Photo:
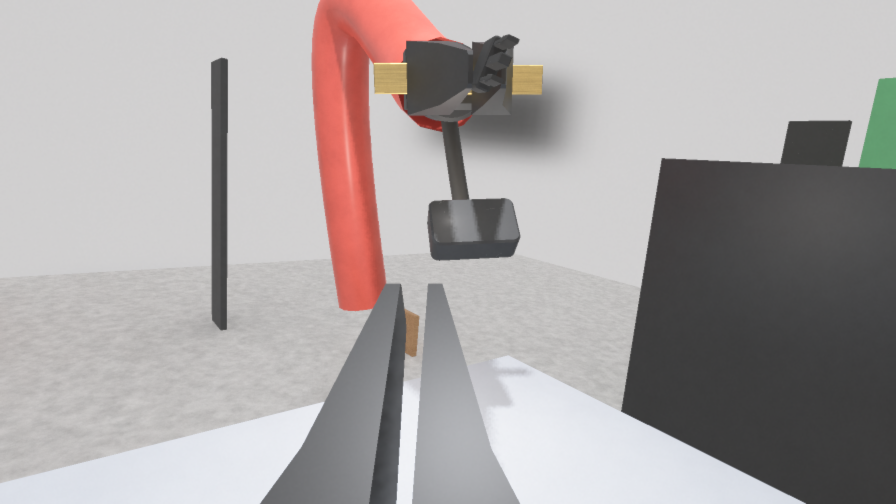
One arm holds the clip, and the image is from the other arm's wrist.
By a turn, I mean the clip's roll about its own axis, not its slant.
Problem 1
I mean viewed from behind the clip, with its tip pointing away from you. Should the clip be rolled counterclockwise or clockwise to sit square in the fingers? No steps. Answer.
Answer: Clockwise

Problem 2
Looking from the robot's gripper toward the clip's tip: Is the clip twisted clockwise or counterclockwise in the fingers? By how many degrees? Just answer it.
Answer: Counterclockwise, 22°

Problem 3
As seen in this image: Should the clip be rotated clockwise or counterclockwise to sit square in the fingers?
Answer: Counterclockwise

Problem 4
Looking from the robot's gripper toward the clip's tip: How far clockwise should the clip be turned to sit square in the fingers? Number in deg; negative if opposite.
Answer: 22
